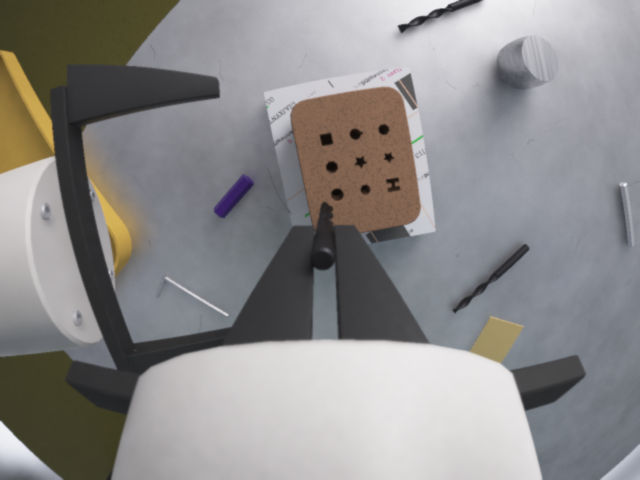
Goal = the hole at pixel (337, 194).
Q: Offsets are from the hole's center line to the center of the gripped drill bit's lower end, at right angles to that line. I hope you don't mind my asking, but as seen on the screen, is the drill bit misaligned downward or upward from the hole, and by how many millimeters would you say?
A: Downward, 5 mm
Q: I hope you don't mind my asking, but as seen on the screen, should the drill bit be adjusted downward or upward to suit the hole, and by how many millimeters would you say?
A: Upward, 5 mm
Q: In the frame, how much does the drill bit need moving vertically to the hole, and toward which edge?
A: 5 mm, toward the top edge
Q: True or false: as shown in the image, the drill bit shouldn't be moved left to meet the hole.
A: True
